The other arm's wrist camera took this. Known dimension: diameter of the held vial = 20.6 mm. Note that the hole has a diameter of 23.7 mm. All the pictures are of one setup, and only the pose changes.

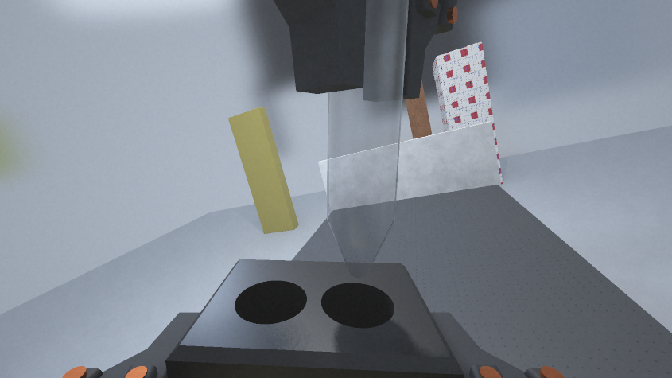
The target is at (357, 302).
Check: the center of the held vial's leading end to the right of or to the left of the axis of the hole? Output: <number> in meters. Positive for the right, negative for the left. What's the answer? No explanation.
0.0000
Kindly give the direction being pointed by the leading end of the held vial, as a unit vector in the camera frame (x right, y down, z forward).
[0.00, 0.98, 0.20]

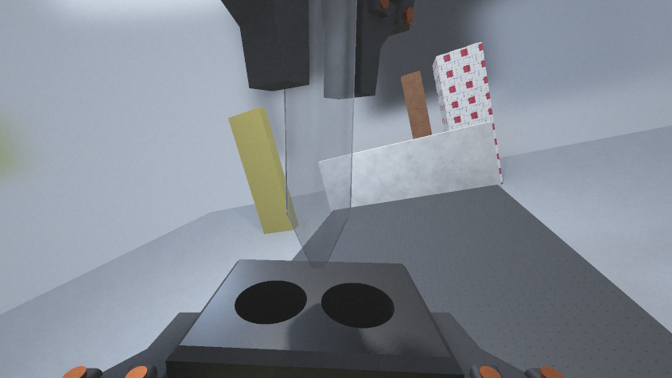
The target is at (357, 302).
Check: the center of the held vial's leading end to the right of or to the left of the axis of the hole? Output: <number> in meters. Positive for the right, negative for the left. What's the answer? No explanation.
-0.0130
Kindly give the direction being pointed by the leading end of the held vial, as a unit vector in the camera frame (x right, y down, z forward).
[0.00, 0.98, 0.20]

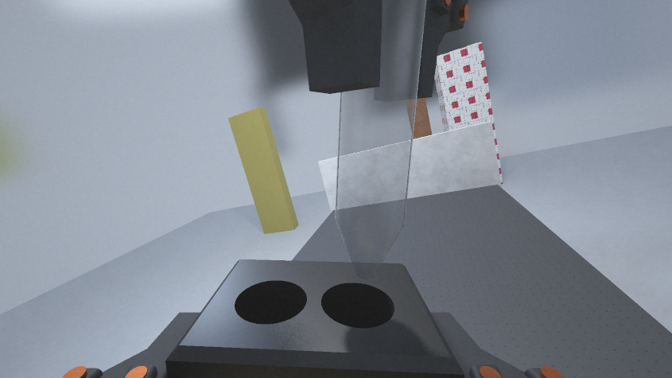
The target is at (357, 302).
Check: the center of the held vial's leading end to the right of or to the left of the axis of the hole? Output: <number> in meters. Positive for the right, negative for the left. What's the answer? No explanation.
0.0022
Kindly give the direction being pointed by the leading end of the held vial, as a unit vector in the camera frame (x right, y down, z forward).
[-0.03, 0.98, 0.21]

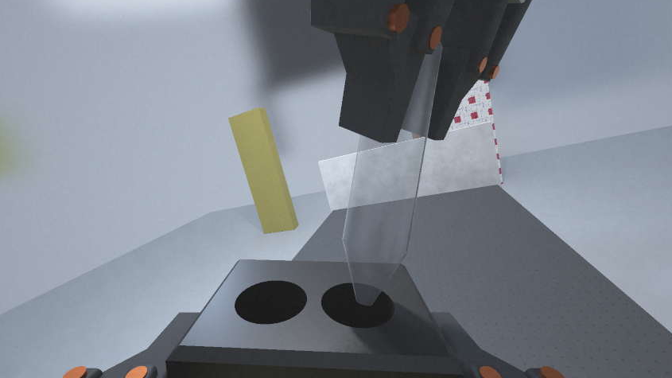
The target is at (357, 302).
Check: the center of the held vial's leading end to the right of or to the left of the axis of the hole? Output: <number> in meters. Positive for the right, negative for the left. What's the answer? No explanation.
0.0023
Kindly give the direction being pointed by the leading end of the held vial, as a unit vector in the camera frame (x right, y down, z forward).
[-0.17, 0.99, 0.00]

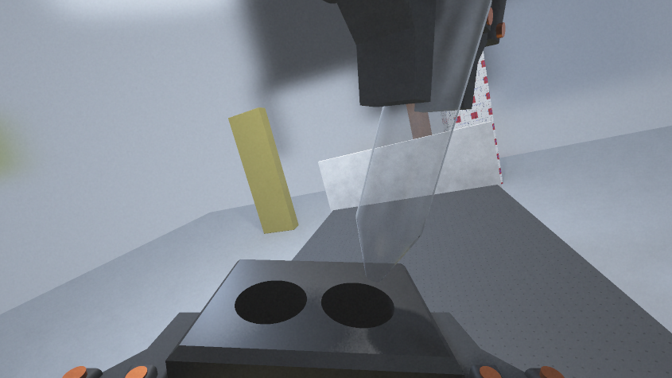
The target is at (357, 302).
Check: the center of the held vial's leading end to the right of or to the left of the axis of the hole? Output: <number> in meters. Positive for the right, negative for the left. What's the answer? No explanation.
0.0049
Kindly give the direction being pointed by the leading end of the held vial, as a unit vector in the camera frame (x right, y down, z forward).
[-0.20, 0.96, 0.19]

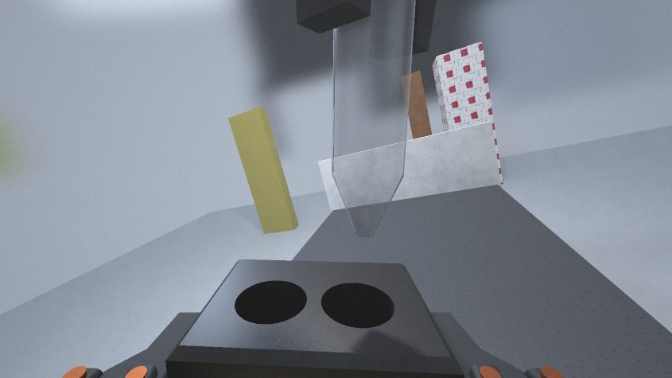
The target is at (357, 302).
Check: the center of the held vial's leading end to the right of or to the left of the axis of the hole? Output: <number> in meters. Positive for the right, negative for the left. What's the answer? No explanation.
0.0015
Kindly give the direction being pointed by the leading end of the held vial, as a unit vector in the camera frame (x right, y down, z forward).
[0.00, 0.98, 0.20]

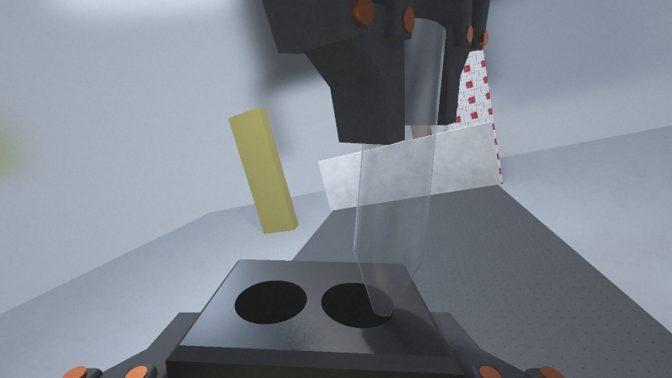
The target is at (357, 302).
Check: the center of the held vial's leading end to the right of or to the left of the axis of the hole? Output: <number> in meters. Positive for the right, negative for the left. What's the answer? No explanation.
0.0079
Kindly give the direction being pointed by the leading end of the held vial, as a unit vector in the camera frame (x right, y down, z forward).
[-0.08, 1.00, 0.05]

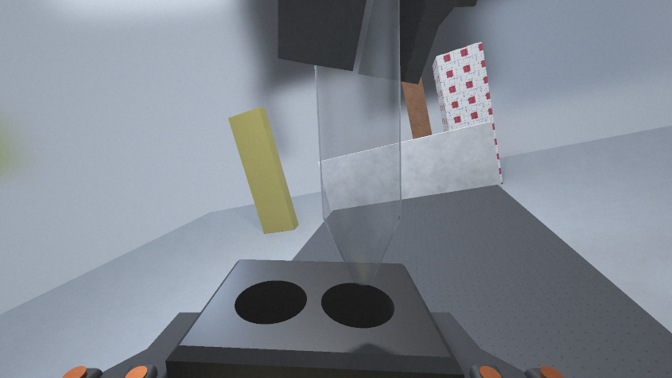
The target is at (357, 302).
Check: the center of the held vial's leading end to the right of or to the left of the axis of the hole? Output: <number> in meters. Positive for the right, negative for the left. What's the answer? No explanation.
0.0015
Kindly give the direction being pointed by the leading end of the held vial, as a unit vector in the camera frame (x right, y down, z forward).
[0.05, 0.99, 0.14]
